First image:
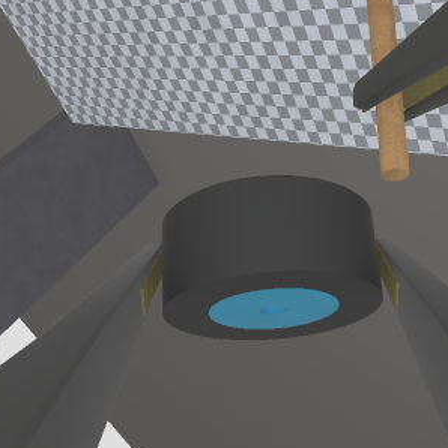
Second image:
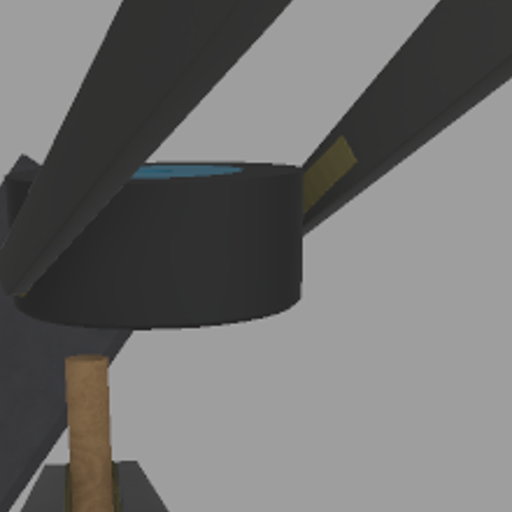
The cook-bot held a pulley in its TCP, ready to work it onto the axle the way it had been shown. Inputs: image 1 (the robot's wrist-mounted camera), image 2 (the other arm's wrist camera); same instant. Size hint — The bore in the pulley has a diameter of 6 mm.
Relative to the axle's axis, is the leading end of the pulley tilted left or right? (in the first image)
Left
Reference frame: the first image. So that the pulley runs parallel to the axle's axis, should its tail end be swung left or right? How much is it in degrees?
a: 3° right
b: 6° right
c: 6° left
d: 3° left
d
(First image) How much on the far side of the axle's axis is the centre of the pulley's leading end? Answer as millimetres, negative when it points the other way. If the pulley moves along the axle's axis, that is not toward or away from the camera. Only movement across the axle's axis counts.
12
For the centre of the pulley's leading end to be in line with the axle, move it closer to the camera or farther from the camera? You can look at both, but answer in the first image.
Closer
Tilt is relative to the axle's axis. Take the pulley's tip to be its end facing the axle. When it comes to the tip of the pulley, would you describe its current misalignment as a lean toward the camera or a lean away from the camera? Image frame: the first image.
Away
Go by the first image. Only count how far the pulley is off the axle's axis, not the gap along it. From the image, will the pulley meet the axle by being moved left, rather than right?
No
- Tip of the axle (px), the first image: (395, 174)
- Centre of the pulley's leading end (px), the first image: (268, 224)
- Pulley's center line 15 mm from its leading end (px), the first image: (272, 288)
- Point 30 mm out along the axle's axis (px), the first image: (408, 318)
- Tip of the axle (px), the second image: (86, 358)
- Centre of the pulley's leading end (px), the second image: (158, 301)
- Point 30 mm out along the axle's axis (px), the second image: (75, 122)
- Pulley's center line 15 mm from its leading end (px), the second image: (155, 204)
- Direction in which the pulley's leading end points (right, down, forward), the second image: [0.02, 0.94, 0.35]
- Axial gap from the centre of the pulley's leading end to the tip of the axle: 4 mm
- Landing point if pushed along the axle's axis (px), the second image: (158, 327)
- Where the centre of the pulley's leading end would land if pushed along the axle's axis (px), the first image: (267, 206)
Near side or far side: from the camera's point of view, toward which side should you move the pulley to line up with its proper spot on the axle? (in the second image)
Near side
